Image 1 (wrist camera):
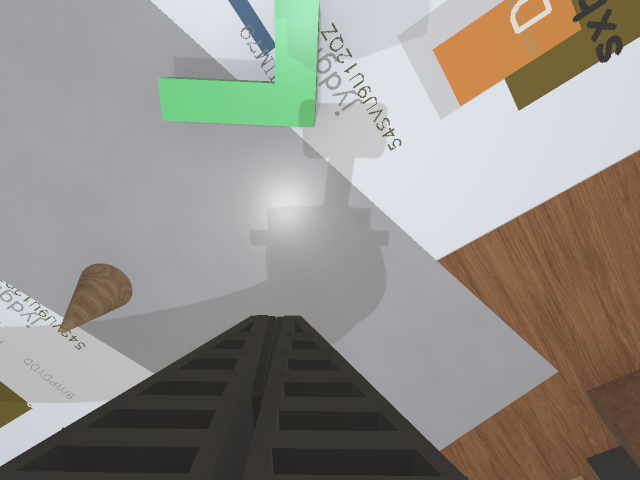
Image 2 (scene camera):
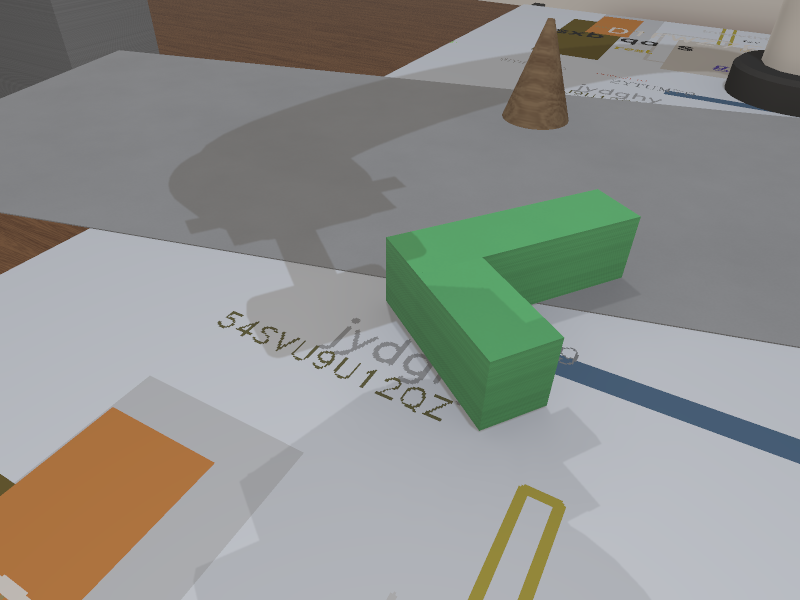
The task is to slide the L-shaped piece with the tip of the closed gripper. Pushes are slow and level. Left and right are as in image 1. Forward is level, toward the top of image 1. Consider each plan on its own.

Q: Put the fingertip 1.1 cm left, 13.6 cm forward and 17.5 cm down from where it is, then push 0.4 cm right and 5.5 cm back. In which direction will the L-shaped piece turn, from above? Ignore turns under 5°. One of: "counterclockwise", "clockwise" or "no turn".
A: clockwise

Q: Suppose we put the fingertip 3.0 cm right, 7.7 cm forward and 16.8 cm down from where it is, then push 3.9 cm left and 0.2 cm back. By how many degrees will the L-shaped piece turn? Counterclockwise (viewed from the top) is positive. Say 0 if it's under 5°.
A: 11

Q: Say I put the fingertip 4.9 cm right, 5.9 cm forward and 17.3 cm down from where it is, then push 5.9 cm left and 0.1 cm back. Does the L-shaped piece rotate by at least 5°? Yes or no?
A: No

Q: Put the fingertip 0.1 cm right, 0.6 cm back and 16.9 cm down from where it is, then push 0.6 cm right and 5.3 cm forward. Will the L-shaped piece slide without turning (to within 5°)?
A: No

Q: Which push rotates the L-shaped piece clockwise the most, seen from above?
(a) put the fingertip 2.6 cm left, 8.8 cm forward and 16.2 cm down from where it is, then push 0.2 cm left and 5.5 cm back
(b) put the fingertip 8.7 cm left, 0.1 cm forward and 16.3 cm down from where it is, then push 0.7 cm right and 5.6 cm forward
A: (b)

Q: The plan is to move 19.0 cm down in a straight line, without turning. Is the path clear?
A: No

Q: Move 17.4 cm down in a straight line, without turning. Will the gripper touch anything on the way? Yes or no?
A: No
